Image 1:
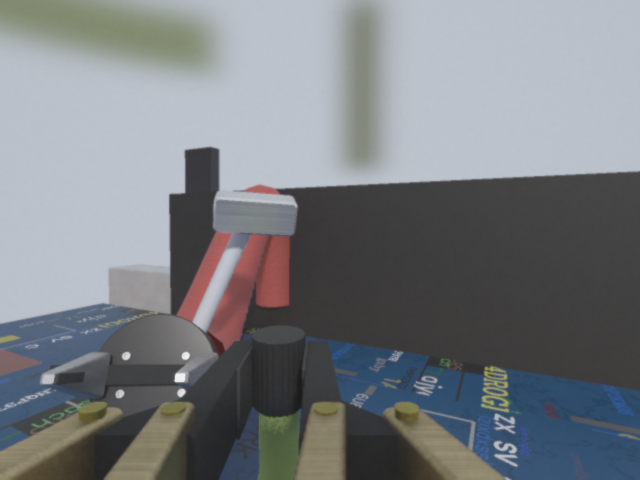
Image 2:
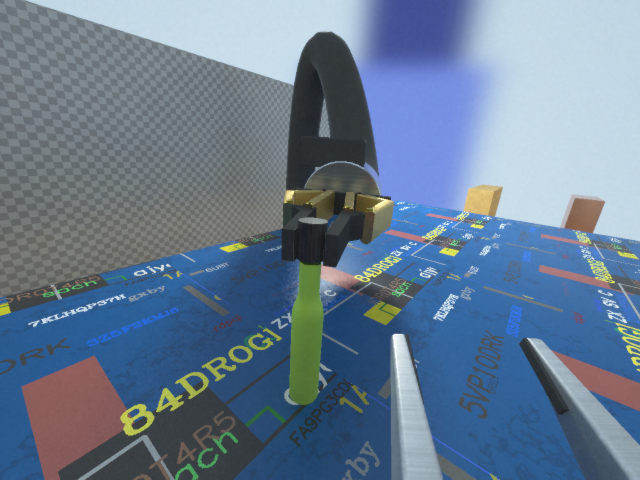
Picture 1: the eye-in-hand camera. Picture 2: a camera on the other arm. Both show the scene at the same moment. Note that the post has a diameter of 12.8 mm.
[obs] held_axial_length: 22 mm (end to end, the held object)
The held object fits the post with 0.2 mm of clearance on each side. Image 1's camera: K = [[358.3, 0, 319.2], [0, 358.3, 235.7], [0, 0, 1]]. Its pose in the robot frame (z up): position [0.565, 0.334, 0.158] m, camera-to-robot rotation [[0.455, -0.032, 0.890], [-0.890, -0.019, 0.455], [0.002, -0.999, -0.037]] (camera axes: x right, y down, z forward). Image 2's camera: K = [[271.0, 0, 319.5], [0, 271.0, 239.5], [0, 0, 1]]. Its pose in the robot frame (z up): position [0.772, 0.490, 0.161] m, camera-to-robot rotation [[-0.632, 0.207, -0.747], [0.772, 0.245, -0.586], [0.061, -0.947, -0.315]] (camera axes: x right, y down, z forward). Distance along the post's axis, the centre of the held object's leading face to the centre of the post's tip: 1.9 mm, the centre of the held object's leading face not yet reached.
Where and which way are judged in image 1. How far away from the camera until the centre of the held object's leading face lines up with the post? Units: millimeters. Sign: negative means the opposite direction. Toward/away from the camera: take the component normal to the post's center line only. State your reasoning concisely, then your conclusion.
Image 1: leading end at [279, 401], post at [279, 407]
Image 2: leading end at [310, 258], post at [310, 261]
Let g be the gap along the axis, d the offset away from image 1's camera, and s the offset to the right in image 1
s ≈ 0.0 mm
In image 1 it looks 1.7 mm out along the axis: 0.89 g + 0.46 d = 1.7
In image 2 it looks 1.8 mm out along the axis: 0.92 g - 0.39 d + 0.04 s = 1.8
Solving: g = 1.9 mm, d = 0.0 mm
So: 0.0
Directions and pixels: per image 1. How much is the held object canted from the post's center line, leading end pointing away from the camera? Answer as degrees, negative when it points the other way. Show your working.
If it were straight, the held object would be seen about 63° from end-on
It's seen about 61° from end-on
Its top leans 63 - 61 = 2° closer to the camera, so its leading end points farther from the camera
So: 2
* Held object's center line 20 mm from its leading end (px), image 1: [278, 341]
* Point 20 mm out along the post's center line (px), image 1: [279, 345]
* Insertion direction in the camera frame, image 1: [0.00, 1.00, 0.04]
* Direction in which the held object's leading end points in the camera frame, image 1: [0.00, 1.00, 0.08]
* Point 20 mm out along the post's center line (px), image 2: [312, 228]
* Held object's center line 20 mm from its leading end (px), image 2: [312, 224]
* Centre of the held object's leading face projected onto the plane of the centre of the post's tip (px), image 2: [310, 261]
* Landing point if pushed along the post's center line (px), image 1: [279, 407]
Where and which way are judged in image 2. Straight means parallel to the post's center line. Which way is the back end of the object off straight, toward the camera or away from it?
Away from the camera, by 3°.
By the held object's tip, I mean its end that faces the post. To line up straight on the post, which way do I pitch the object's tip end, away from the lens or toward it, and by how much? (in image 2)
Away from the lens, 3°
